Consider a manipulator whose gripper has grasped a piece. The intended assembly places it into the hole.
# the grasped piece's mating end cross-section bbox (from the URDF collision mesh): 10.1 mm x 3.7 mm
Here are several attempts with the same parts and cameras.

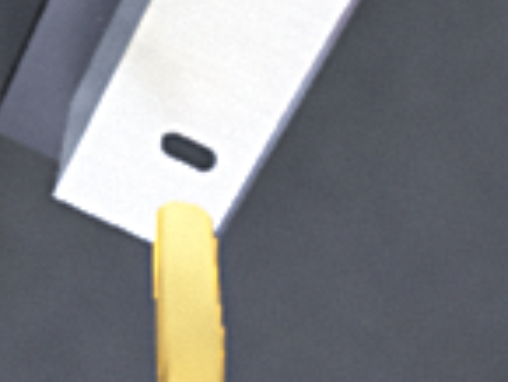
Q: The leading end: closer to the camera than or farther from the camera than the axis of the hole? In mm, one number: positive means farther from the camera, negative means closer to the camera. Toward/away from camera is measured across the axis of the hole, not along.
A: +2
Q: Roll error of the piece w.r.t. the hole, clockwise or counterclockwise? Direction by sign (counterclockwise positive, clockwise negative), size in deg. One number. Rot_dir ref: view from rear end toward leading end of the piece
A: +18
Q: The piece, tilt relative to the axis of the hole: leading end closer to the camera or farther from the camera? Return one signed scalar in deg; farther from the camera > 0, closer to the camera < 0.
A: -1
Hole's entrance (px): (188, 152)
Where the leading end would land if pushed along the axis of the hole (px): (183, 161)

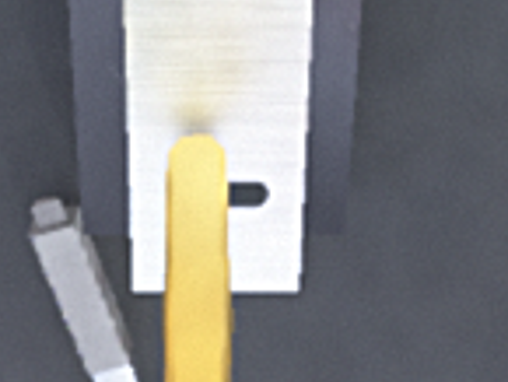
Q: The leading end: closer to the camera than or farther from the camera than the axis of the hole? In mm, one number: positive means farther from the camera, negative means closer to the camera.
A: -11
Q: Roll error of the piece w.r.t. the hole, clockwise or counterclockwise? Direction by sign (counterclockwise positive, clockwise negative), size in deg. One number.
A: +6
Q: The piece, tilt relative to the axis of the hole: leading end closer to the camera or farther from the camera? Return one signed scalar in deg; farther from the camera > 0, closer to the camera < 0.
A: -9
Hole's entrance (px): (235, 194)
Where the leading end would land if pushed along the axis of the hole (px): (196, 135)

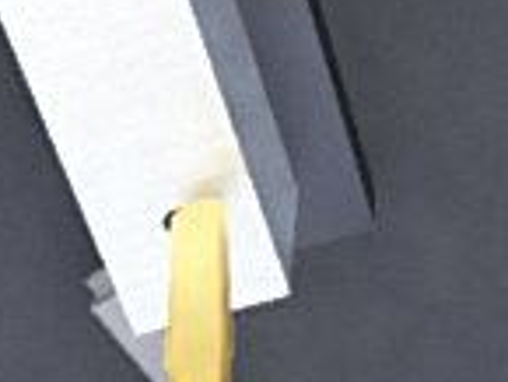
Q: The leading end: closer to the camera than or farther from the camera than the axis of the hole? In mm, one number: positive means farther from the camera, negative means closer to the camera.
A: -3
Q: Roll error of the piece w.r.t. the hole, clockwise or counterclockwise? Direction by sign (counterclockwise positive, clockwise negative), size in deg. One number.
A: 0
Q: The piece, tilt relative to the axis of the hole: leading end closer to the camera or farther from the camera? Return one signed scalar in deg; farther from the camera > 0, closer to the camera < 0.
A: 0
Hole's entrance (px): (193, 218)
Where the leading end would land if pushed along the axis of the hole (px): (200, 203)

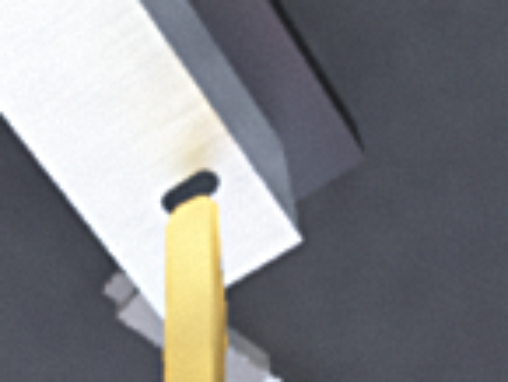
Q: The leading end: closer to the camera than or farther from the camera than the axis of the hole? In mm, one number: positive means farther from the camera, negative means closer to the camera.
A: 0
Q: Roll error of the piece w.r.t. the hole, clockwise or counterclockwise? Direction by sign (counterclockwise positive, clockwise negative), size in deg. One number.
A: -5
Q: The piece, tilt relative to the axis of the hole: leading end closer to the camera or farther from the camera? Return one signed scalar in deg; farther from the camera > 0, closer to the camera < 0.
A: -1
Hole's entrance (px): (190, 192)
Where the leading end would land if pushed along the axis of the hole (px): (191, 191)

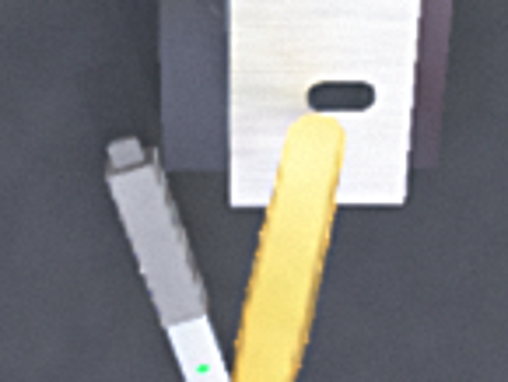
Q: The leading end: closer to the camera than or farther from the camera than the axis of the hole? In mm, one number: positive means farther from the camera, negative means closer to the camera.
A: +2
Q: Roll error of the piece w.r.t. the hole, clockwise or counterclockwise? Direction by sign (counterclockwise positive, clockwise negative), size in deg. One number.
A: -1
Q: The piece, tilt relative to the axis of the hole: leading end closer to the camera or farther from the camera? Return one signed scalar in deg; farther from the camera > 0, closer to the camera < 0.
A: -12
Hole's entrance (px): (341, 96)
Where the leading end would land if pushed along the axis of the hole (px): (319, 112)

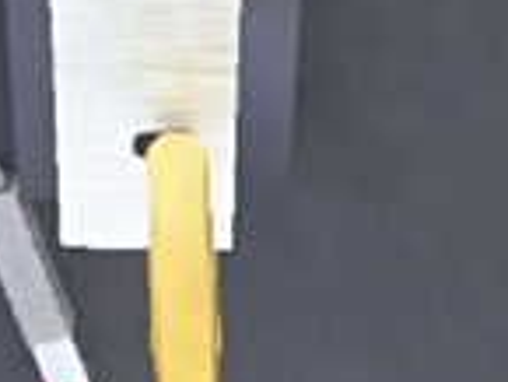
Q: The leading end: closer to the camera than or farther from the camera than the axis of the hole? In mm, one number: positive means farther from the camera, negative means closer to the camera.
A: -2
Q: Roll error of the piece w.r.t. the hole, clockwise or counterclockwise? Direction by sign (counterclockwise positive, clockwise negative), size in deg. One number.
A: +1
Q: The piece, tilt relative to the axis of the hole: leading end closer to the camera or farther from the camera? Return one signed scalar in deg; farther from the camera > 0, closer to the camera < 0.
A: -10
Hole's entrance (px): (165, 145)
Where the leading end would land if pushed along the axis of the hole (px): (177, 135)

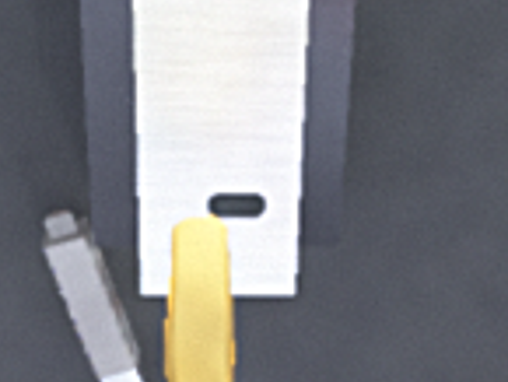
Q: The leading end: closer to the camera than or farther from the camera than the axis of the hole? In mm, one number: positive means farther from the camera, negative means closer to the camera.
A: -6
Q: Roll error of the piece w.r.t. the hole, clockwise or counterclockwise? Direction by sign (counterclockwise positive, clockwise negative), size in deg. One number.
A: 0
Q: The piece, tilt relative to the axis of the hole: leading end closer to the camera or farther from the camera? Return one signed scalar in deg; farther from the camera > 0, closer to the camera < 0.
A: +2
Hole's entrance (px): (236, 205)
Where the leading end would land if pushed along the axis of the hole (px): (200, 175)

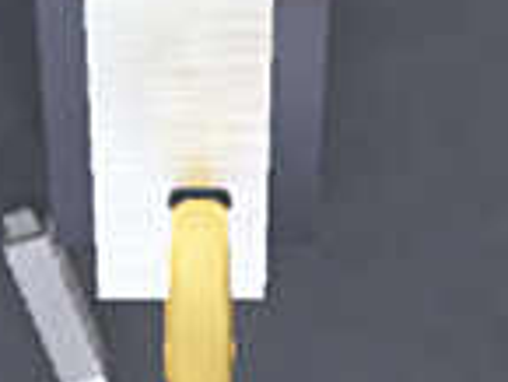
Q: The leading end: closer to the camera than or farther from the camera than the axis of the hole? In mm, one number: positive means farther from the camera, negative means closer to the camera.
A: 0
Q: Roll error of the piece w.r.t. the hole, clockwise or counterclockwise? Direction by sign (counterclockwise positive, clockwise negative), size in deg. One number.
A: 0
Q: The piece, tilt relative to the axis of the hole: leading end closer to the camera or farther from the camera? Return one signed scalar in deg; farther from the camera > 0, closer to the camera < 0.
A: 0
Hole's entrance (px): (199, 201)
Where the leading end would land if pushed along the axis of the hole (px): (199, 201)
